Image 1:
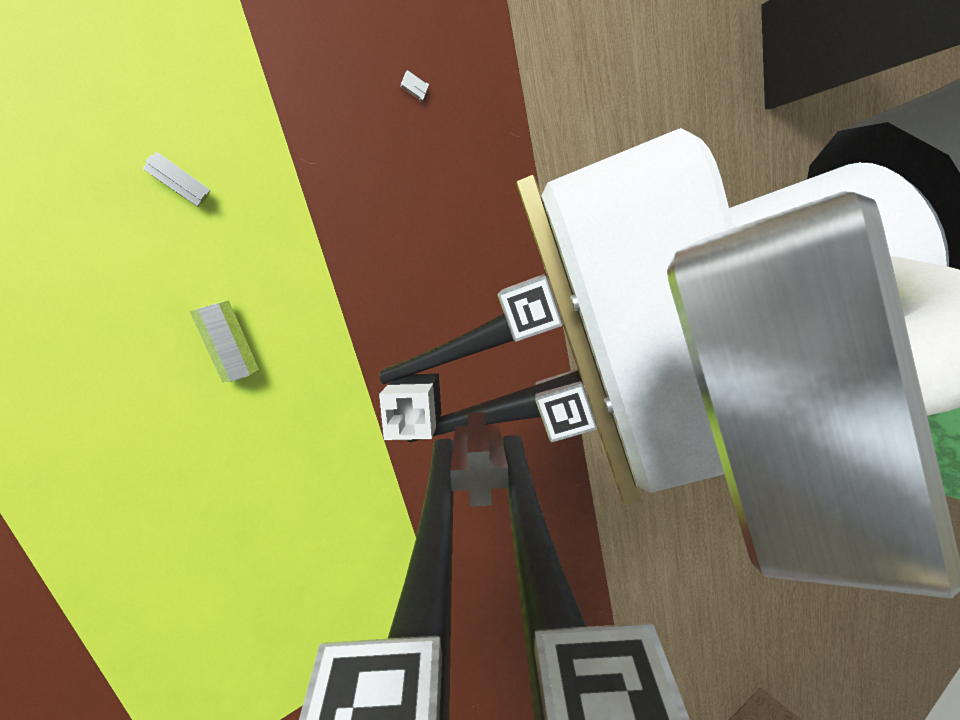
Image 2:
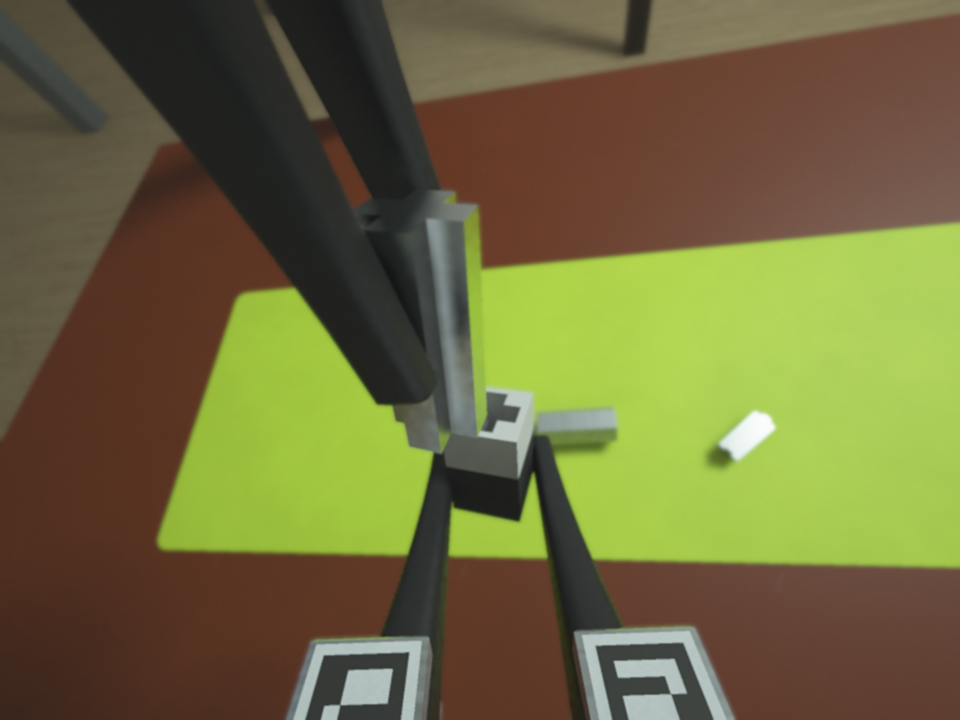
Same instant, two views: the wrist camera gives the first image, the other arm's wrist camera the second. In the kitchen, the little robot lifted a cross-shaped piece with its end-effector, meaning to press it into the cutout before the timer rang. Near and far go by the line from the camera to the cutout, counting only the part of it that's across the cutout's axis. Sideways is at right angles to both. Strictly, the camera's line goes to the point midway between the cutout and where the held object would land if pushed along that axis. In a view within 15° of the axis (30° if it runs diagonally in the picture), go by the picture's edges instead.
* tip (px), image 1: (477, 433)
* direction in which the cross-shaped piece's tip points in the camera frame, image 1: [-0.02, -0.16, 0.99]
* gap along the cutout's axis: 19 mm
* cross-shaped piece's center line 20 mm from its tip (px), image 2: (425, 299)
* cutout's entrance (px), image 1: (405, 416)
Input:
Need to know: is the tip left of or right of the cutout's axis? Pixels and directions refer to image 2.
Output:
left
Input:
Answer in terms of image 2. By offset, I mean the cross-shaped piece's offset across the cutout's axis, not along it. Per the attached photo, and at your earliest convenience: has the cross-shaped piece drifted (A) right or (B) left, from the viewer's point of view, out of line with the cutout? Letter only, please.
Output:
B
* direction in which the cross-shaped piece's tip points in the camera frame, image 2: [0.04, 0.79, 0.61]
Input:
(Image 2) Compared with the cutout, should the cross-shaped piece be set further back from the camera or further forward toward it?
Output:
Further back
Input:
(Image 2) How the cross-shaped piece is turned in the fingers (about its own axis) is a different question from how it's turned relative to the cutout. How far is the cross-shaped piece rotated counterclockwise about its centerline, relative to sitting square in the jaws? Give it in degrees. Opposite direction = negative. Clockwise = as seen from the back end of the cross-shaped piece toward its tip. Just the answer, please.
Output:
0
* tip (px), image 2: (441, 418)
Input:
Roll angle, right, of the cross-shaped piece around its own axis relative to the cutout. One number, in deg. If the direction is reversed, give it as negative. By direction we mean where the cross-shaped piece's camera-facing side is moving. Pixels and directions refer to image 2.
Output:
0
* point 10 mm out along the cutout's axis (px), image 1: (398, 427)
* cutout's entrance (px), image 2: (488, 410)
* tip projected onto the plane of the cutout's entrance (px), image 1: (480, 410)
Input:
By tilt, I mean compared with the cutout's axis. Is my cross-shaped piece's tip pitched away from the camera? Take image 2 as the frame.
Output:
Yes.
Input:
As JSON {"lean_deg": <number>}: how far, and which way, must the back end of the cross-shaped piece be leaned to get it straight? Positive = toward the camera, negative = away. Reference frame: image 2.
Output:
{"lean_deg": -5}
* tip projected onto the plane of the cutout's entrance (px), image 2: (455, 504)
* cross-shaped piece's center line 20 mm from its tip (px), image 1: (478, 460)
